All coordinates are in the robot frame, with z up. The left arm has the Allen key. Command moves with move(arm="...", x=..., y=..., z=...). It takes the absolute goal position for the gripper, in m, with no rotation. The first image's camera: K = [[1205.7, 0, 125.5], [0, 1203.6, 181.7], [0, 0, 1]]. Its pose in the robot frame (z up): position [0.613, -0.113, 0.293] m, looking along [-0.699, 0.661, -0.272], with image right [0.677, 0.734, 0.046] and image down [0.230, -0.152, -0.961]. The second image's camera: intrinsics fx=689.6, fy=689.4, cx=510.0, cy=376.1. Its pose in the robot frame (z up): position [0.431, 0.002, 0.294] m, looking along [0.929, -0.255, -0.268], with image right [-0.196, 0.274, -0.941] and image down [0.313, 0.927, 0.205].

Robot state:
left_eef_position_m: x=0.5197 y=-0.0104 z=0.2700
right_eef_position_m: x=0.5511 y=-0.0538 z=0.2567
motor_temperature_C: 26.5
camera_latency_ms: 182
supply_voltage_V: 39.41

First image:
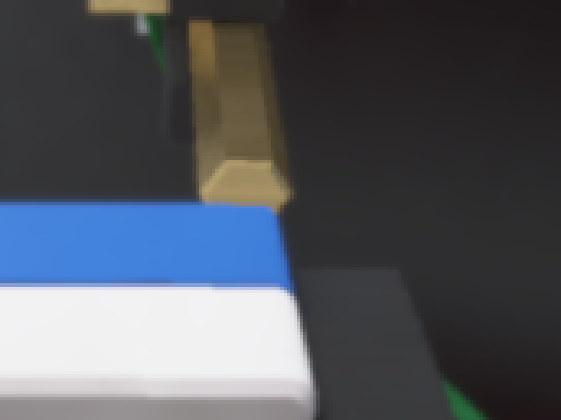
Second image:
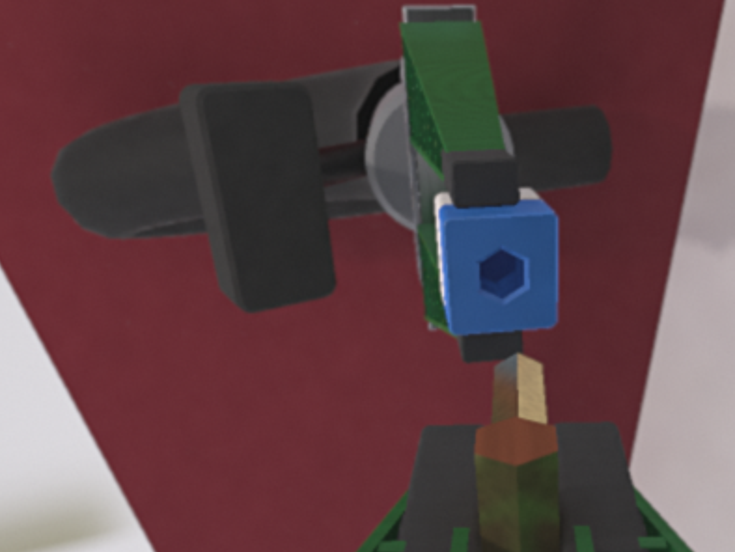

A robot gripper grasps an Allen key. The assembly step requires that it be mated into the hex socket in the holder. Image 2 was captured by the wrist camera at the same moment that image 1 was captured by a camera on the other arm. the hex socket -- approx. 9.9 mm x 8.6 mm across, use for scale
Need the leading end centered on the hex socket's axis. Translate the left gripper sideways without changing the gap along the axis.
move(arm="left", x=0.5120, y=-0.0184, z=0.2689)
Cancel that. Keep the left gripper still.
move(arm="left", x=0.5197, y=-0.0104, z=0.2700)
